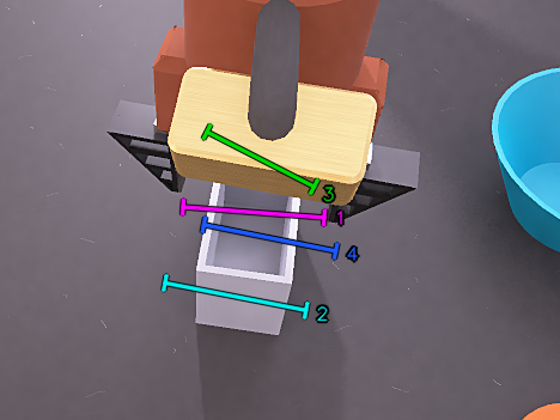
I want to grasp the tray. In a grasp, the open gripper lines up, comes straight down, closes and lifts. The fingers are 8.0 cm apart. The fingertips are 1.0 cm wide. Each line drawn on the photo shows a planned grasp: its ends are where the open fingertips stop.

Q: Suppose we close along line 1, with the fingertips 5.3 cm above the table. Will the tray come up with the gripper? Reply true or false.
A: true
